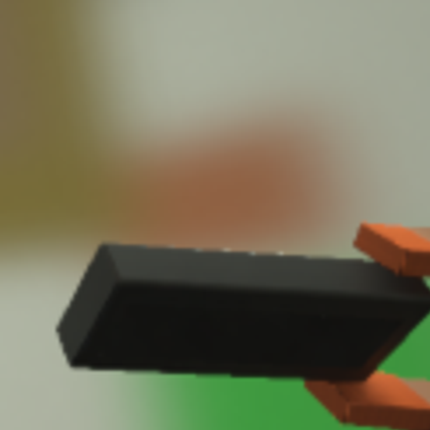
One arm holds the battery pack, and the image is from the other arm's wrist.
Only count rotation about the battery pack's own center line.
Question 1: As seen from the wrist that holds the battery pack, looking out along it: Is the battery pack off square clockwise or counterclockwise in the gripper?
counterclockwise
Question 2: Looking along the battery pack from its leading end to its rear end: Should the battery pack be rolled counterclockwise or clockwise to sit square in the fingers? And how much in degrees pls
counterclockwise, 22°
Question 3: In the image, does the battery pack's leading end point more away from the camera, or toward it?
toward
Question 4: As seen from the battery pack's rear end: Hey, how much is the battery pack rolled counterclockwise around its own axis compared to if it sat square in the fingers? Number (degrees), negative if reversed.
22
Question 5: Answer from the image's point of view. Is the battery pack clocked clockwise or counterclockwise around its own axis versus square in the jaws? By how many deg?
clockwise, 22°
